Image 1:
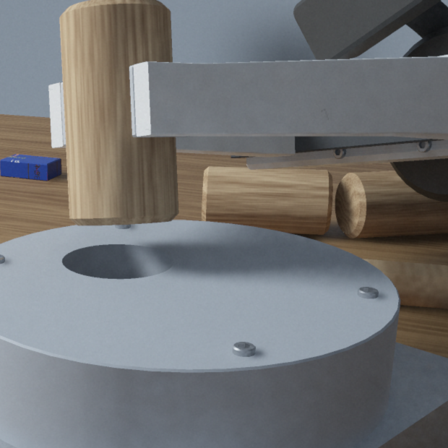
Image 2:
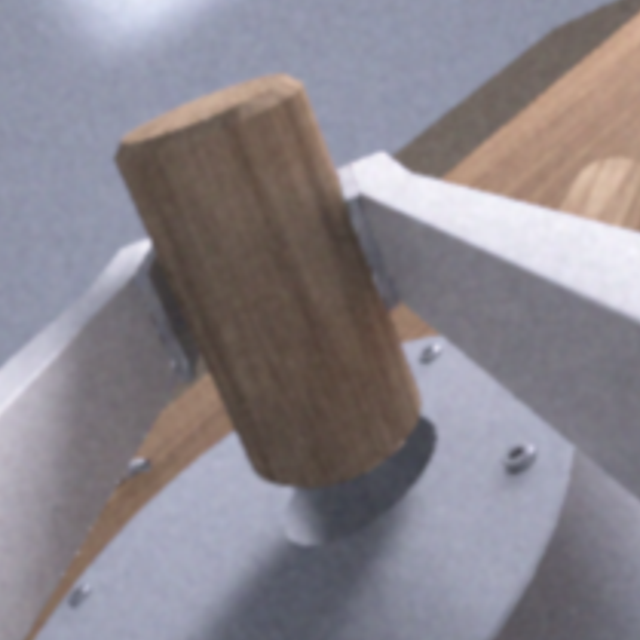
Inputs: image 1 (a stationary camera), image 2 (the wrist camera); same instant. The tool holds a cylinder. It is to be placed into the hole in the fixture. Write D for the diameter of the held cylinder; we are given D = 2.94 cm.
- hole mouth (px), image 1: (117, 260)
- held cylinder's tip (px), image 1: (124, 223)
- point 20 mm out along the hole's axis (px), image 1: (118, 188)
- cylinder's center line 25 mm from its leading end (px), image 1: (120, 129)
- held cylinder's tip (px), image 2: (338, 434)
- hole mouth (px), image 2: (359, 475)
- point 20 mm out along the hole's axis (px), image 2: (292, 379)
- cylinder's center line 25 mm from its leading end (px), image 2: (282, 299)
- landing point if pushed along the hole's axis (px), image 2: (370, 480)
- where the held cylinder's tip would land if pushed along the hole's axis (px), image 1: (124, 256)
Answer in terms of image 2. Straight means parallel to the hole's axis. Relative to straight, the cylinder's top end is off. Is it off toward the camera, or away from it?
toward
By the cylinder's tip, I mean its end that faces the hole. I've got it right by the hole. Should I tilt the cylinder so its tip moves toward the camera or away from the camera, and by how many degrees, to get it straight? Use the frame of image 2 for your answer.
Tip toward the camera, 9°
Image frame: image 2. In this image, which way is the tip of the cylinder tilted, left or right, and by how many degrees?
Left, 11 degrees
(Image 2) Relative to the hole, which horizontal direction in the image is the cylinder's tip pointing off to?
Left
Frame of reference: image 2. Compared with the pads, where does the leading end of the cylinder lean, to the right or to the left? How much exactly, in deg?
0°
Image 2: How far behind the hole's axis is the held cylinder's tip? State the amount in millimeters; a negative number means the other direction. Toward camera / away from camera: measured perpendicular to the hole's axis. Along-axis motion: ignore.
-4
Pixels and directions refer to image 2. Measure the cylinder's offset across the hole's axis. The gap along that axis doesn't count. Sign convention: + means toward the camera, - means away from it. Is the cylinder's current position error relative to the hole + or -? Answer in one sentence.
The error is +.
